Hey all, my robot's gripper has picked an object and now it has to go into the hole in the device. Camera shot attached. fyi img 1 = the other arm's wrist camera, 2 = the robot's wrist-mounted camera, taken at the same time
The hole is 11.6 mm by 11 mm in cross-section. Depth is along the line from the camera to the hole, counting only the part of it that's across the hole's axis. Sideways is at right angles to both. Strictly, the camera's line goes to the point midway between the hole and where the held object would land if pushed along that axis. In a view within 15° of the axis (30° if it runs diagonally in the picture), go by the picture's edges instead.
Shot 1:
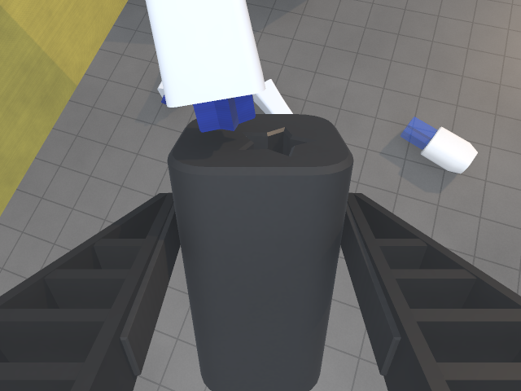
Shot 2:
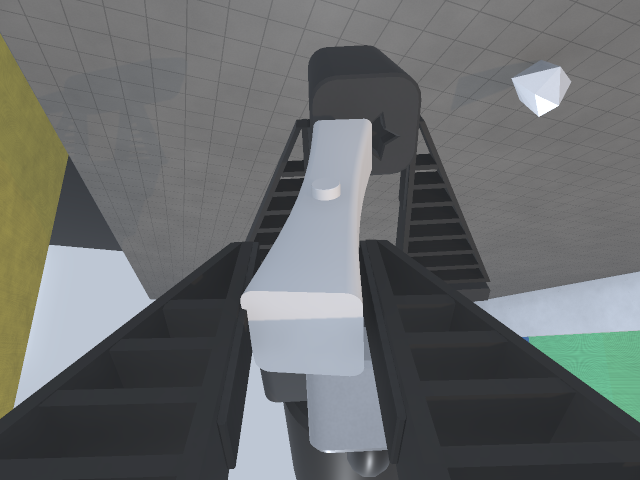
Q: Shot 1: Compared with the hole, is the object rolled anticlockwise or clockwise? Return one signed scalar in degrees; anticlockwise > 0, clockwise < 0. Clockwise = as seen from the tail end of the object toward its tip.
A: 2

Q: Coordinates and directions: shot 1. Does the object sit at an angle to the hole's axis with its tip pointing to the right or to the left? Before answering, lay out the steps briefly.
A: Tip at (226, 122)
10 mm back along its center line: (212, 57)
If it were straight, that would be at (222, 56)
The difference has a component of 10.7 px to the left
At about 6.85 px/mm, that's 10.7 / 6.85 = 1.6 mm
Its tail end leans asin(1.6 / 10) = 9° that way, so its tip points to the right
Answer: Right

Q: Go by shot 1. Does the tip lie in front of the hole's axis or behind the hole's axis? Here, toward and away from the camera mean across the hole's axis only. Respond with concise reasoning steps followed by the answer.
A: Shot 1: tip at (226, 122), hole at (274, 140)
Shot 2: tip at (344, 139), hole at (373, 137)
Let g be the gap along the axis, d the offset away from shot 1's camera, and s the offset to the right in shot 1
s ≈ -7.8 mm
In shot 1 it looks 2.7 mm out along the axis: 0.94 g + 0.35 d + 0.03 s = 2.7
In shot 2 it looks -2.7 mm out along the axis: 0.34 g - 0.86 d + 0.37 s = -2.7
Solving: g = 2.8 mm, d = 0.9 mm
Answer: Behind

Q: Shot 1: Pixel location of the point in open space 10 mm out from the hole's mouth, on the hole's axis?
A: (275, 76)

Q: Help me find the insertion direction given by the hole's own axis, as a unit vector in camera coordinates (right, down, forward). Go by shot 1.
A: [0.00, 0.86, 0.51]

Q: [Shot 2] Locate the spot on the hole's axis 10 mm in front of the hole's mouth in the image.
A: (379, 150)

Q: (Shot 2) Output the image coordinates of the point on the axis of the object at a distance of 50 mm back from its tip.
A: (321, 253)

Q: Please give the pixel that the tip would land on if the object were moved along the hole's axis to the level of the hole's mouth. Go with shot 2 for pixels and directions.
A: (344, 136)

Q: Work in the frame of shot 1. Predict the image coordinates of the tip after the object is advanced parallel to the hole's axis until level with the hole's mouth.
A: (227, 138)

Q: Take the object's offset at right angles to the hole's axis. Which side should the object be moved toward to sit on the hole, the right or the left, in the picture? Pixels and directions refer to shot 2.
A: right

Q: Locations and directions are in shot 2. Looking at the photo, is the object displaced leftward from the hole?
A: Yes
